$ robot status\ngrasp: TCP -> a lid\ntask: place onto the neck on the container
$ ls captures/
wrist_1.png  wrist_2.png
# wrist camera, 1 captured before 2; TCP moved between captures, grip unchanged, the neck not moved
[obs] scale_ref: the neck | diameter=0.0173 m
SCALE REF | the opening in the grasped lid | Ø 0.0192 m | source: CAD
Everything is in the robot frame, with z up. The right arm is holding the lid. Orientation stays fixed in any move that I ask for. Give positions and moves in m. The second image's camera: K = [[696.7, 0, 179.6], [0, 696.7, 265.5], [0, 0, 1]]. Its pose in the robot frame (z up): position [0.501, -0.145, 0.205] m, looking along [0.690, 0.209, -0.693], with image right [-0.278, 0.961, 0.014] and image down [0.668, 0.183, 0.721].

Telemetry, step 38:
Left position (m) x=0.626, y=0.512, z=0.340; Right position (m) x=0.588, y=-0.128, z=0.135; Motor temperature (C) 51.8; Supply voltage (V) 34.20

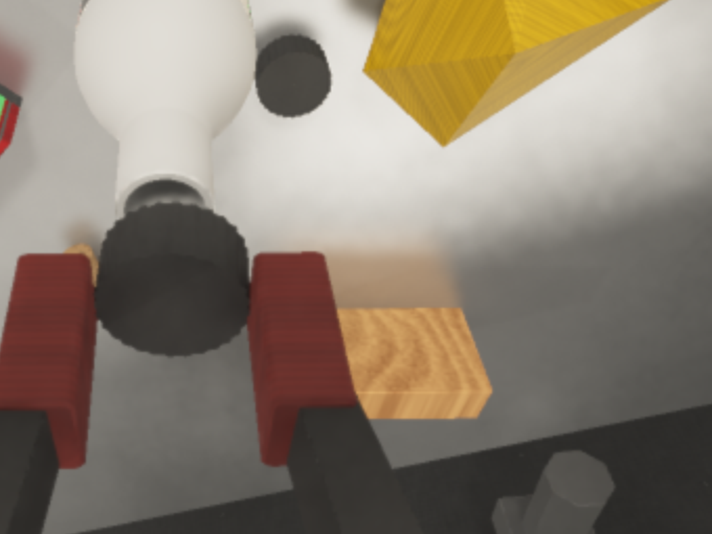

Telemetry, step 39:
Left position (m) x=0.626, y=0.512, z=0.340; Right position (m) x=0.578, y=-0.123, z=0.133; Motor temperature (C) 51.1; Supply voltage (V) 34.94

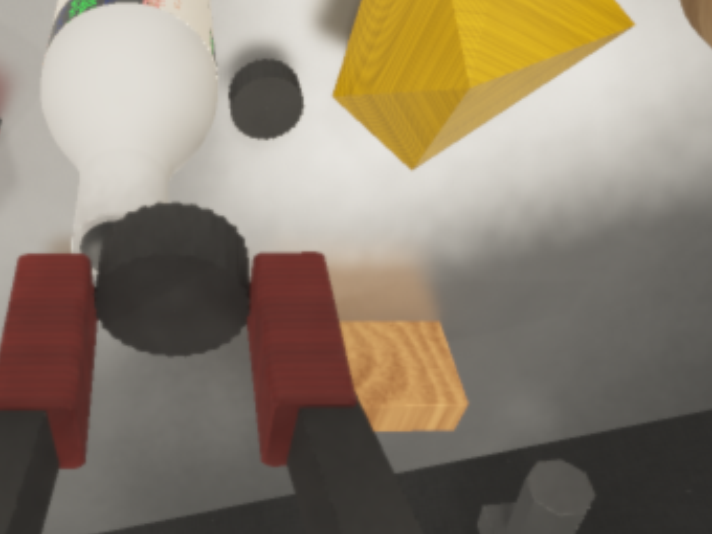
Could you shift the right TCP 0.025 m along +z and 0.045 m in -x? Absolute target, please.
x=0.533, y=-0.123, z=0.158
